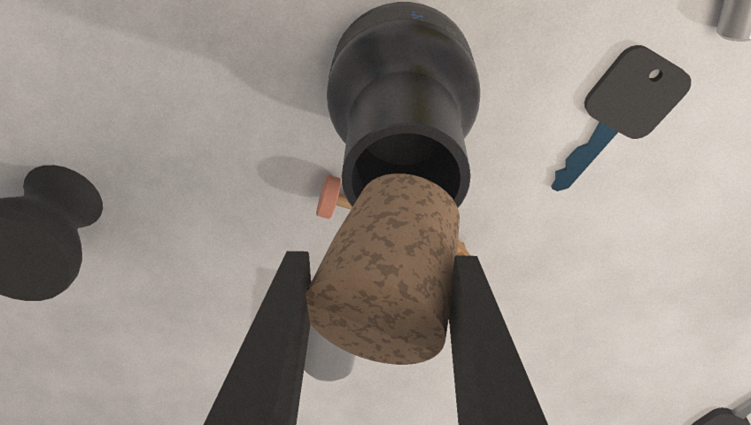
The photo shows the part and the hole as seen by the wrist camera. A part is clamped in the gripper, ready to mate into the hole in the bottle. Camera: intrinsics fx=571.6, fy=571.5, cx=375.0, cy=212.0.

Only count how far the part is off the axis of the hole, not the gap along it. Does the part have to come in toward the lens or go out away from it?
out
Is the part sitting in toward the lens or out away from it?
in
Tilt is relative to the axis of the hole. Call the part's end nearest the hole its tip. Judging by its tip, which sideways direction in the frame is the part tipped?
Right
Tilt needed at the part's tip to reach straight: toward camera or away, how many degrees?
Away, 10°
